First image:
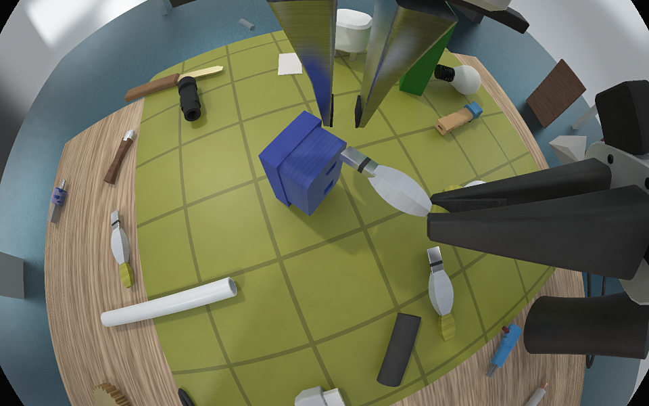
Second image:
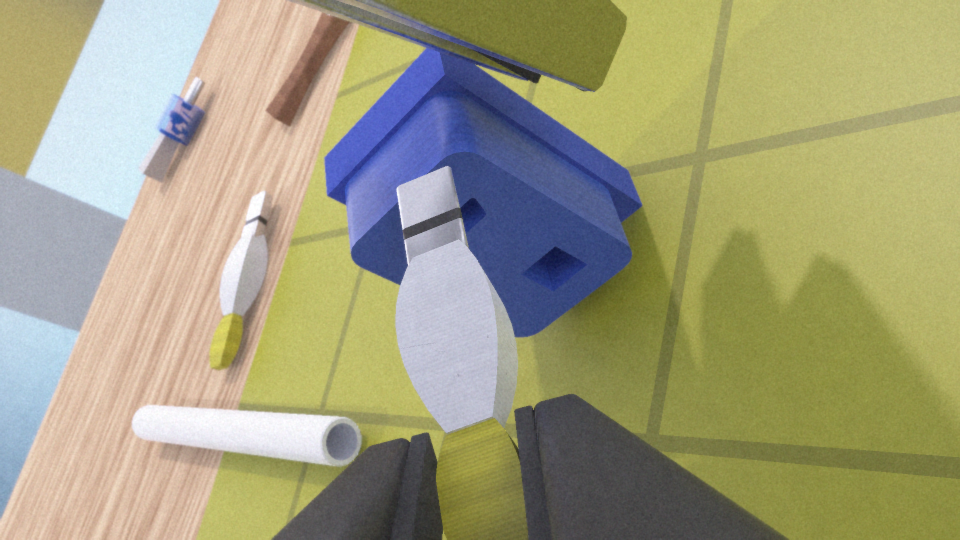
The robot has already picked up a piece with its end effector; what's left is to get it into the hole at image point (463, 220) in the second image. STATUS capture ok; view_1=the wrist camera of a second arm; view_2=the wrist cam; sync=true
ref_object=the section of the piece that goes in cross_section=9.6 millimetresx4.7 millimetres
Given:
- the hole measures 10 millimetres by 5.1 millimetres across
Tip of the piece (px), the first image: x=343, y=152
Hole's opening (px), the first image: x=331, y=169
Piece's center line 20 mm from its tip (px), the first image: x=380, y=176
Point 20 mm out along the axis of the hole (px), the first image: x=364, y=191
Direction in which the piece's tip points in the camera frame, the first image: [-0.81, -0.56, 0.17]
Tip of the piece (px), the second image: x=428, y=185
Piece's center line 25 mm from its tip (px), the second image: x=450, y=302
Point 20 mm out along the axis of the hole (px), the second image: x=482, y=307
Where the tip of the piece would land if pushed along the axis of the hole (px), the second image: x=425, y=173
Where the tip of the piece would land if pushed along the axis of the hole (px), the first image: x=338, y=149
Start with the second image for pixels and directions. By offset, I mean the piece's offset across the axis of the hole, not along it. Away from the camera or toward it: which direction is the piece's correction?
Away from the camera.
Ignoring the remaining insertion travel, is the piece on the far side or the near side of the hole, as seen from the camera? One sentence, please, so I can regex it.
It is on the near side.
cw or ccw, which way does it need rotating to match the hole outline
ccw
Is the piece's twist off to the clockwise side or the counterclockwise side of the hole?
clockwise
